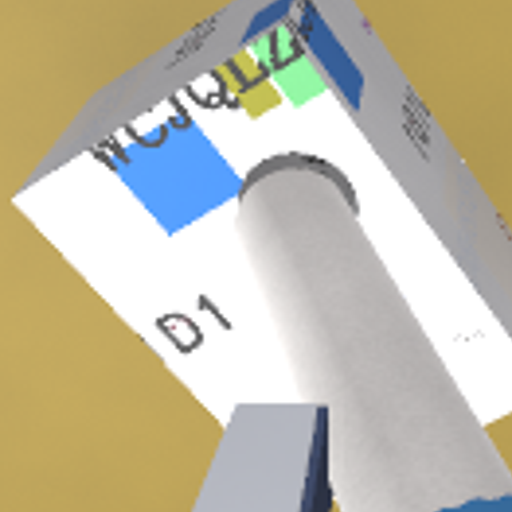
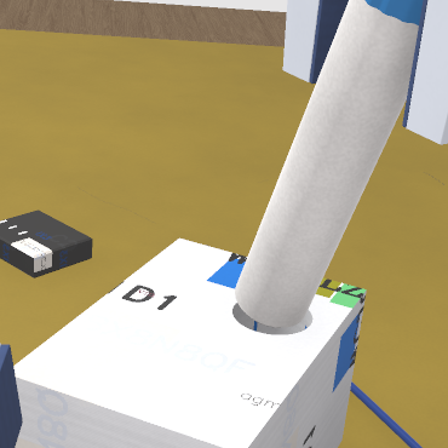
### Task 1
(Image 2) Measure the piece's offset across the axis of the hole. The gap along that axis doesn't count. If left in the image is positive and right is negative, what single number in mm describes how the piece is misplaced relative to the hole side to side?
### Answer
+0.9 mm
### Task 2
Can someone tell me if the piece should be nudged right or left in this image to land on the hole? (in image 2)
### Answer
It should be nudged right.
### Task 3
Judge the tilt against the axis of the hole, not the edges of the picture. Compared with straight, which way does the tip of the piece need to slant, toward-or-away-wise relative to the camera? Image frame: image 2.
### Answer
Toward the camera
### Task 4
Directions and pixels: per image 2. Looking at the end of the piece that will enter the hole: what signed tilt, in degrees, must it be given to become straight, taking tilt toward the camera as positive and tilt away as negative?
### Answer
15°
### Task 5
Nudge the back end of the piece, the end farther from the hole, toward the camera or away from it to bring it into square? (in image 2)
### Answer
Away from it
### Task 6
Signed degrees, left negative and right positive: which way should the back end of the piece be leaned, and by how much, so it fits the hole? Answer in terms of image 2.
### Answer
-12°
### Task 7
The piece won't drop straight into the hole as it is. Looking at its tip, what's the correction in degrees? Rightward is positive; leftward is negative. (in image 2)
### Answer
+12°
